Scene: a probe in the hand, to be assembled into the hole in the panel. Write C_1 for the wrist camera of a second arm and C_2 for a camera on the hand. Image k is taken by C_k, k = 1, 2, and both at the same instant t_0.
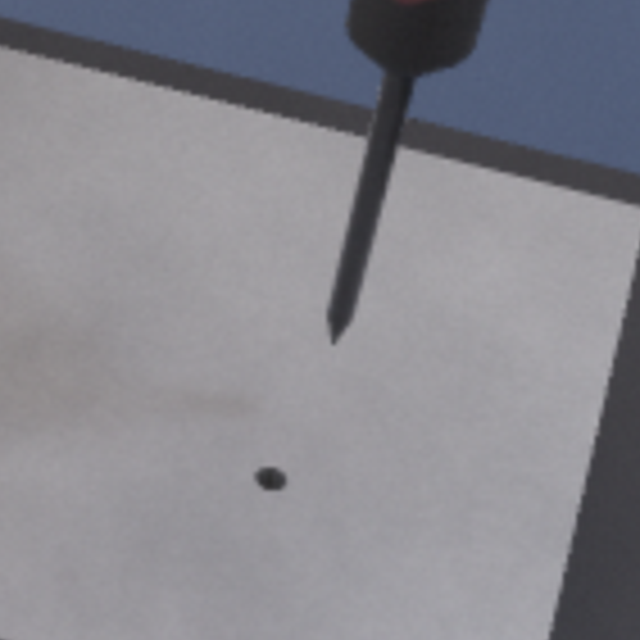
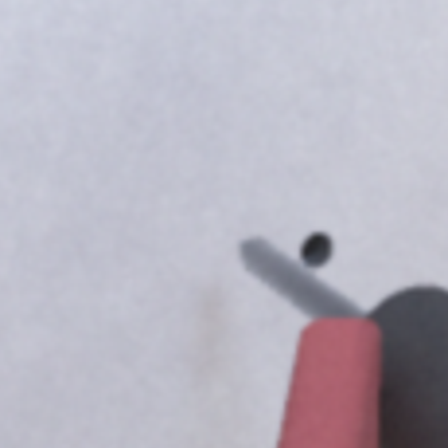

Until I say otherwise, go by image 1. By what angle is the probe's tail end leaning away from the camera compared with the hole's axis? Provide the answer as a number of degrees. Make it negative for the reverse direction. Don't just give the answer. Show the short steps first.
Tip at (333, 343)
20 mm back along its center line: (382, 144)
If it were straight, that would be at (383, 132)
The difference has a component of 11.4 px toward the camera
At about 8.55 px/mm, that's 11.4 / 8.55 = 1.3 mm
Its tail end leans asin(1.3 / 20) = 4° that way, so its tip points away from the camera
Final answer: -4
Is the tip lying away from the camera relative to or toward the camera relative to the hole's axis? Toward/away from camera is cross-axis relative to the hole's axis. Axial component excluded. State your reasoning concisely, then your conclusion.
Image 1: tip at (333, 343), hole at (271, 479)
Image 2: tip at (240, 243), hole at (317, 250)
Let g be the gap along the axis, d the offset away from image 1's camera, and s the offset to the right in image 1
s ≈ 2.3 mm
In image 1 it looks 11.3 mm out along the axis: 0.69 g + 0.72 d - 0.01 s = 11.3
In image 2 it looks -4.4 mm out along the axis: 0.36 g - 0.76 d - 0.54 s = -4.4
Solving: g = 8.1 mm, d = 8.0 mm
Final answer: Away
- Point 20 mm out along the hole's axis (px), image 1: (313, 285)
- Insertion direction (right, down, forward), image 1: [-0.03, 0.66, 0.75]
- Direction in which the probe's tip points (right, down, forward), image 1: [-0.01, 0.61, 0.79]
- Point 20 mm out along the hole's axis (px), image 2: (408, 327)
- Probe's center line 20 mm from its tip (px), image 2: (349, 323)
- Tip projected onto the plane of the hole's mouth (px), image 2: (213, 216)
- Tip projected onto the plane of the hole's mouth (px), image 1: (315, 416)
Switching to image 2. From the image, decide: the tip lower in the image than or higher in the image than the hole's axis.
Higher
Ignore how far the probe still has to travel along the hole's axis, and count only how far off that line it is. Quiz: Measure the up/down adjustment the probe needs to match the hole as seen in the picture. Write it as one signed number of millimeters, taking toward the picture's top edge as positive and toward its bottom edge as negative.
-3.0 mm
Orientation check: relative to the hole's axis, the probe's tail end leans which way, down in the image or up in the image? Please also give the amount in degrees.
0°
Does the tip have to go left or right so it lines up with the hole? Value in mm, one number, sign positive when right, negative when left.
7.7
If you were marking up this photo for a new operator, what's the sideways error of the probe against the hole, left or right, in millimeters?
Left, 7.7 mm
